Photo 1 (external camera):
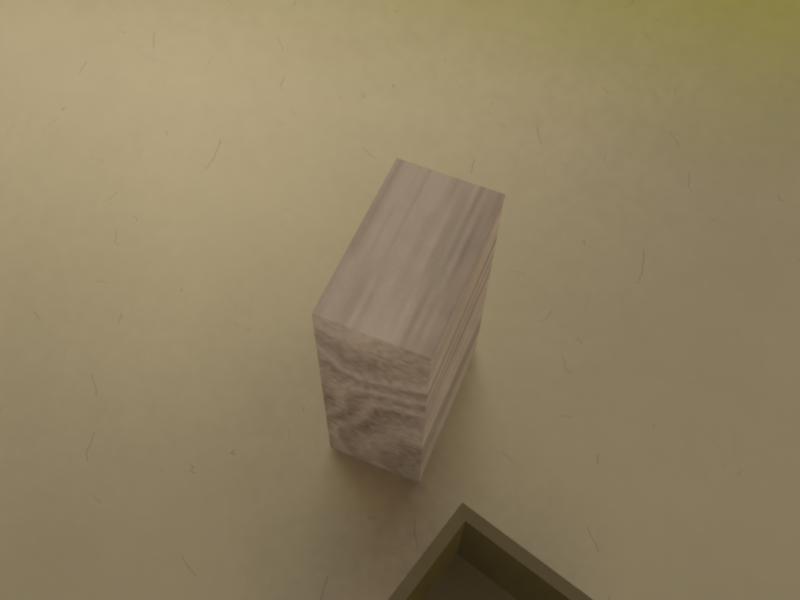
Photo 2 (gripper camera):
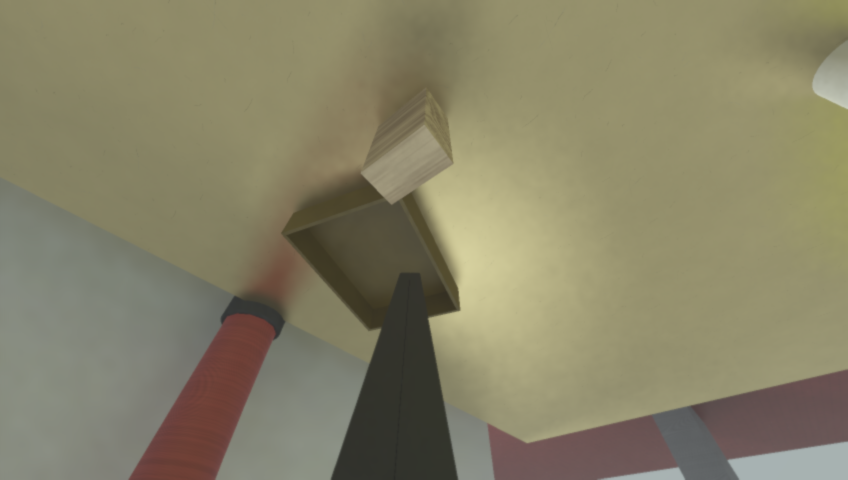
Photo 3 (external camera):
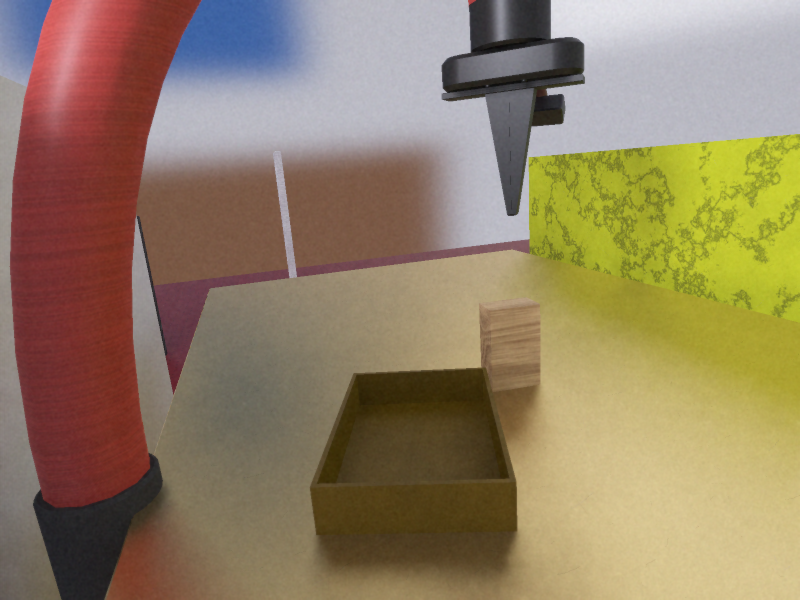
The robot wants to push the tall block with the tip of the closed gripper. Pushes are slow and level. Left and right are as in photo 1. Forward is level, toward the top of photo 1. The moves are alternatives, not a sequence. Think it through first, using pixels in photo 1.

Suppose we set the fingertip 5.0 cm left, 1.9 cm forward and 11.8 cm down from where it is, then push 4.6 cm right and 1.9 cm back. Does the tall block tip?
Center of mass: (408, 334)
Path: (282, 245) to (437, 301)
The push is 7.4 cm up, and the edge of the base is 1.7 cm past the center of mass.
Tipping takes table friction over about 0.2, and most tables have more.
Answer: Yes.

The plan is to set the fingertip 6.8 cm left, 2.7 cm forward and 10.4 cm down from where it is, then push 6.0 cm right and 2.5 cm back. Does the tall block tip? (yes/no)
Center of mass: (408, 334)
Path: (218, 195) to (424, 269)
The push is 8.8 cm up, and the edge of the base is 1.7 cm past the center of mass.
Tipping takes table friction over about 0.2, and most tables have more.
Answer: yes
